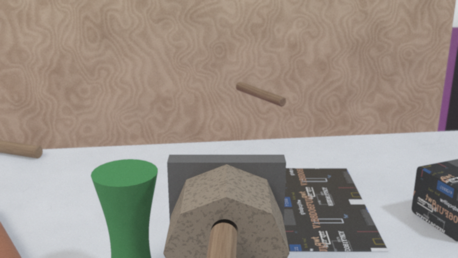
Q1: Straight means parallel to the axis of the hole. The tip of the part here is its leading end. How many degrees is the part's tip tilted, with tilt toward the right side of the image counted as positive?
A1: 3°
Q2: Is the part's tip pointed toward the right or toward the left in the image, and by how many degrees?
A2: Toward the right, 3°
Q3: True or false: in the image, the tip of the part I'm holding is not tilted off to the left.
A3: True
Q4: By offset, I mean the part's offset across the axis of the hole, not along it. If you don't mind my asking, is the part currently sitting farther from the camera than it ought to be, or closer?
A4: closer
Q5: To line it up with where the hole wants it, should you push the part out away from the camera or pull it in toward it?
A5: Push out
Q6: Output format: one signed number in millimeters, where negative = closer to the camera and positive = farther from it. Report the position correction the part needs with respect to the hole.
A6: 1.7
